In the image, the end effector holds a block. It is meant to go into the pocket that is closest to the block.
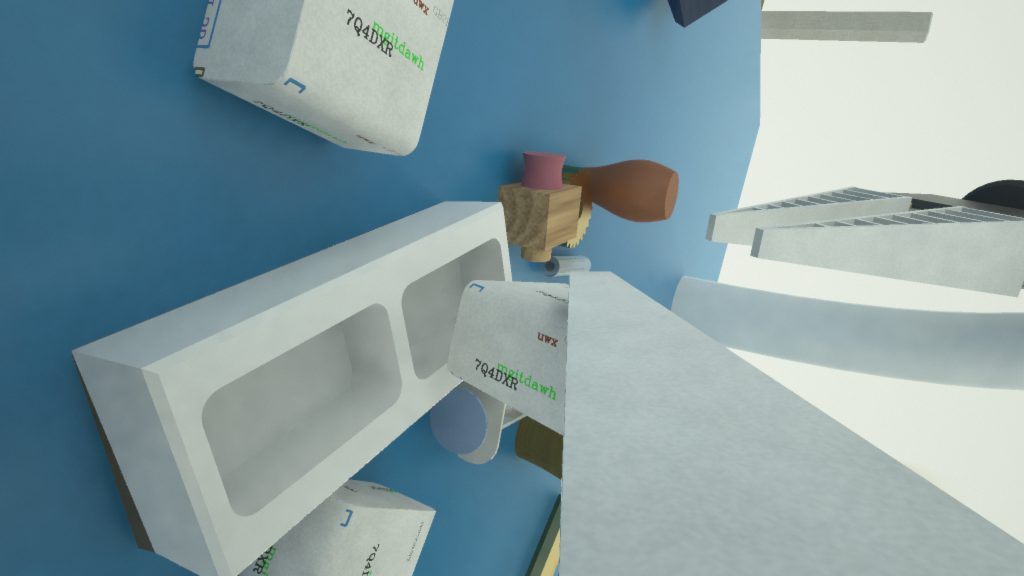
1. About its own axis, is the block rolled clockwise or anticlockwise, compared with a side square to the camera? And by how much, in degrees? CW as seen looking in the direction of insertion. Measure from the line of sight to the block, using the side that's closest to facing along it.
16 deg anticlockwise
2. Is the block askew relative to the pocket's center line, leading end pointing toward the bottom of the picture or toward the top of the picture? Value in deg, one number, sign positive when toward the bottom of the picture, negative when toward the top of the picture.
-13
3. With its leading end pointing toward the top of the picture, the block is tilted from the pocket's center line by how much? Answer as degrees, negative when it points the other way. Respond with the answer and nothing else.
13
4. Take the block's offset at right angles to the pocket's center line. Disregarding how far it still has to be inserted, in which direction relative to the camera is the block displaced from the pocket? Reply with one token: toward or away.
away
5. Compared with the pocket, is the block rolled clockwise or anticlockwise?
clockwise
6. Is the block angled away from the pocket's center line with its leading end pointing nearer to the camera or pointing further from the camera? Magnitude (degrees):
9 deg further
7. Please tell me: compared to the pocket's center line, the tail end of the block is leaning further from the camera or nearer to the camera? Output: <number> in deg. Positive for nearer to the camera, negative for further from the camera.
9
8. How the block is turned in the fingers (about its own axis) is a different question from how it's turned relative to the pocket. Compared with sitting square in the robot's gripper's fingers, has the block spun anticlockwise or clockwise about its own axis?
clockwise
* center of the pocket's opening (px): [461, 303]
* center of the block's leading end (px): [513, 325]
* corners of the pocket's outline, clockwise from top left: [398, 290], [499, 234], [509, 313], [417, 386]
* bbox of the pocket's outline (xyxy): [398, 234, 509, 386]
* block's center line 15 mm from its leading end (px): [550, 340]
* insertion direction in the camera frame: [-0.87, -0.07, 0.48]
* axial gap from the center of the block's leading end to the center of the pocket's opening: 1.53 cm
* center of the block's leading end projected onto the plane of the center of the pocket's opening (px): [474, 320]
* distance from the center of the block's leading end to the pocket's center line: 0.95 cm
